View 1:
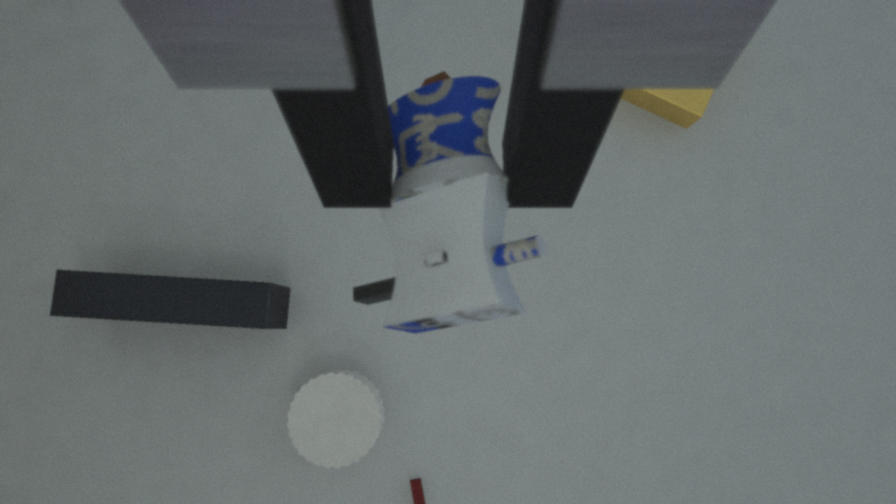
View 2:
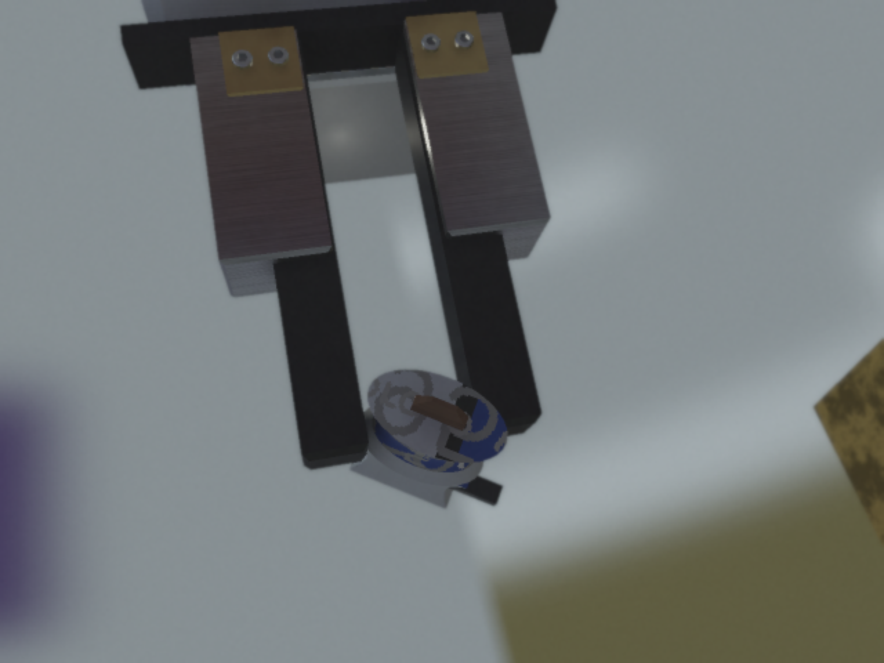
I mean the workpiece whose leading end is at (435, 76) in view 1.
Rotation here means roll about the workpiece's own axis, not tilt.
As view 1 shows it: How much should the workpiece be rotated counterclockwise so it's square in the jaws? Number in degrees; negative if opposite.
-32

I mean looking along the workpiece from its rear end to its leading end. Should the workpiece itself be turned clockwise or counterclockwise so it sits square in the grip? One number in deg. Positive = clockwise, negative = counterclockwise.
32
